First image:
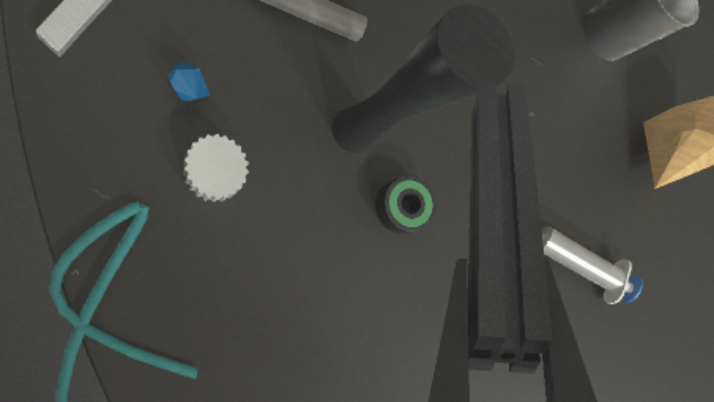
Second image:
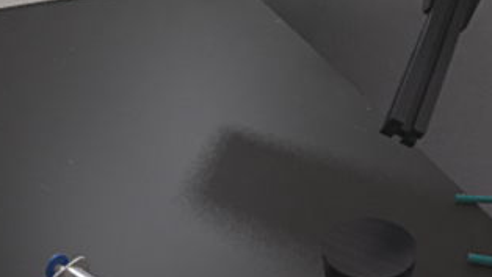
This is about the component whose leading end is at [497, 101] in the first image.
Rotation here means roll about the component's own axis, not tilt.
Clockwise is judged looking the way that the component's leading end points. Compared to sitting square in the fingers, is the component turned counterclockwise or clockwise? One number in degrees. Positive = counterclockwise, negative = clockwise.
-8.5
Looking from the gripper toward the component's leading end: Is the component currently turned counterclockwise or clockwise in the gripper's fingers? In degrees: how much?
8.5° clockwise
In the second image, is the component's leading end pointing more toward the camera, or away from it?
Toward
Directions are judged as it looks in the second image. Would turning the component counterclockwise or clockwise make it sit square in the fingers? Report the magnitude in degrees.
8.5° clockwise
